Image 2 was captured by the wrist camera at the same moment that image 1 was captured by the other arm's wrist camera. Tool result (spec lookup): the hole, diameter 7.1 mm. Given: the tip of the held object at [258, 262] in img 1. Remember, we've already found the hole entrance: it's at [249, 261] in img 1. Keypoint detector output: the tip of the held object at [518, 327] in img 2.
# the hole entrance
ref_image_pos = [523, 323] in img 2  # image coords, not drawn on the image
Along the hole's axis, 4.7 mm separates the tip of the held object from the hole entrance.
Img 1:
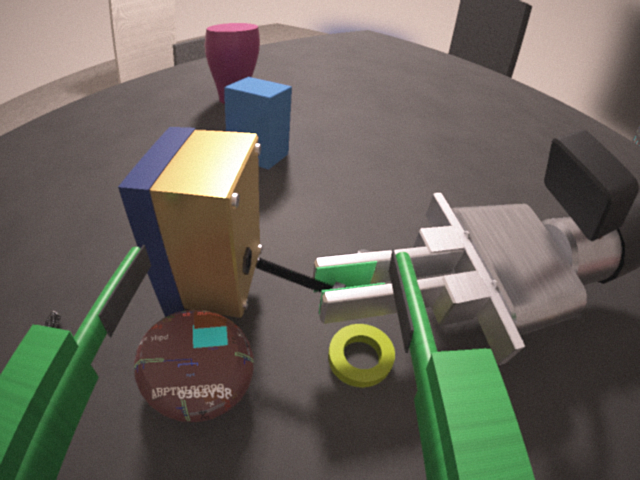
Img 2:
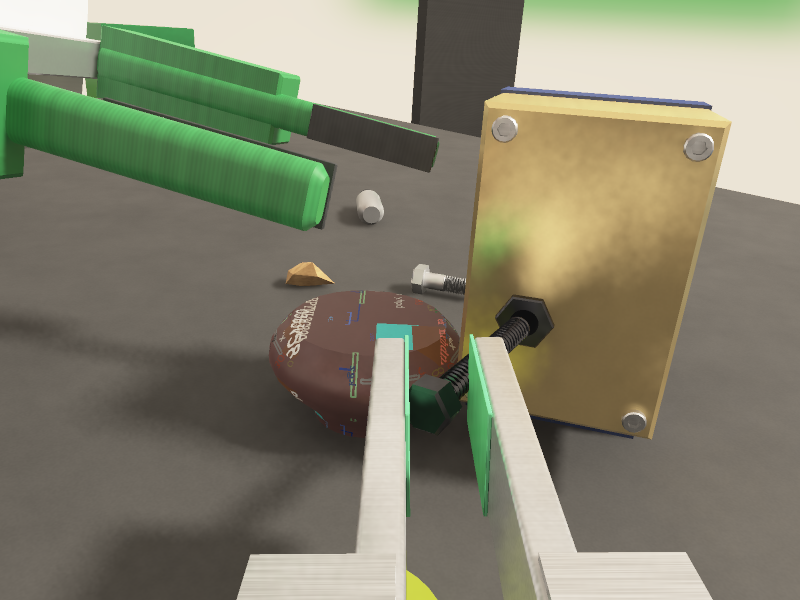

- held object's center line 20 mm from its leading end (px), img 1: [295, 277]
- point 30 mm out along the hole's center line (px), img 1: [309, 269]
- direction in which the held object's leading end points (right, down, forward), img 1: [-0.93, -0.33, 0.19]
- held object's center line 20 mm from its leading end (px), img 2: [482, 359]
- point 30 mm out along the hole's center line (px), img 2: [508, 379]
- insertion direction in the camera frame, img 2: [0.28, -0.35, 0.89]
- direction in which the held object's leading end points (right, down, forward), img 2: [0.54, -0.31, 0.78]
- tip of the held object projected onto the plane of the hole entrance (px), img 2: [521, 320]
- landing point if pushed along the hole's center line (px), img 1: [248, 261]
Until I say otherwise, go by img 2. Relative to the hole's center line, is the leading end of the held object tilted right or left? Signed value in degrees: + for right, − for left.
16.3
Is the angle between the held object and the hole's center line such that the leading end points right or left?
right
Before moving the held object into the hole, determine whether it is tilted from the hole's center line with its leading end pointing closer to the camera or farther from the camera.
closer
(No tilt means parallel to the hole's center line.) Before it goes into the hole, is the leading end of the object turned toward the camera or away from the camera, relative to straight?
toward
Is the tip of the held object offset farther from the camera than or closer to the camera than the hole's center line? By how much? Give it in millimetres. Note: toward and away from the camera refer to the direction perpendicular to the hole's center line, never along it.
0.6 mm closer
